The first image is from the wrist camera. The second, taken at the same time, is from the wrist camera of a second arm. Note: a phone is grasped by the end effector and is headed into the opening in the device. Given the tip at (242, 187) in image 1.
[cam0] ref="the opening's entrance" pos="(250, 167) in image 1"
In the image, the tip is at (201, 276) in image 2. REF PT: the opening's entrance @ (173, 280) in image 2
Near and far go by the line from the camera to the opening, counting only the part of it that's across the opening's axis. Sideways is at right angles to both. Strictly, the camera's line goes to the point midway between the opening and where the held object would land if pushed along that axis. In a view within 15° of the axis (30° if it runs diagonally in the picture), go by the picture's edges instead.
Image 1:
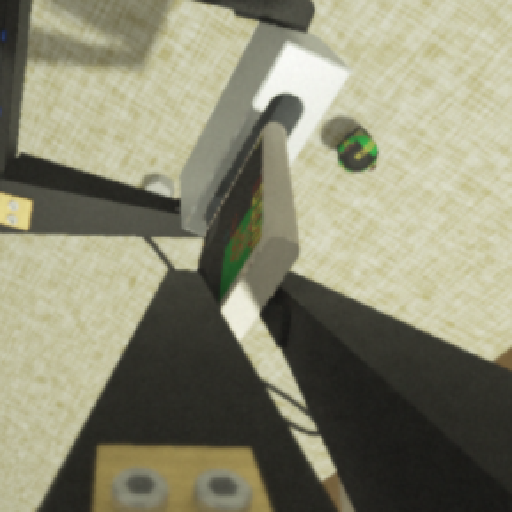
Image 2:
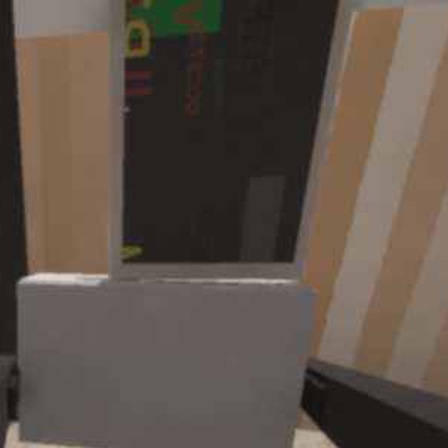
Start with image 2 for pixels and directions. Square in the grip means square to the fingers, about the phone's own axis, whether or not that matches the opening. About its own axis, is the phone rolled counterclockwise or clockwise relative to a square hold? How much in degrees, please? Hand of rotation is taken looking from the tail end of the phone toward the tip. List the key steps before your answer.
Across its tip, its midline runs from (108, 276) to (301, 276)
Square in the fingers, that would run from (113, 284) to (284, 267)
So it's rolled about 21° clockwise
Answer: clockwise, 21 deg
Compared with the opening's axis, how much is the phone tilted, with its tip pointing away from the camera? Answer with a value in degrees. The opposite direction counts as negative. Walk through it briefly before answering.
If it were straight, the phone would be seen about 86° from end-on
It's seen about 75° from end-on
Its tail end leans 86 - 75 = 11° towards the camera, so its tip points away from the camera
Answer: 11
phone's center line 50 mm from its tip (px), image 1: (237, 239)
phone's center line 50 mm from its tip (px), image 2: (218, 95)
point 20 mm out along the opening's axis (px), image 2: (178, 215)
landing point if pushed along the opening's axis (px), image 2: (201, 281)
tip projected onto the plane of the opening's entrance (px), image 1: (241, 185)
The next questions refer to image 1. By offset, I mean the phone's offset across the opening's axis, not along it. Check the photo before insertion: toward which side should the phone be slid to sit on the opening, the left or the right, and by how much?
The right, 5.4 mm
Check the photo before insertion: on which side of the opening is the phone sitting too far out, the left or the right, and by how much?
The left, 5.4 mm
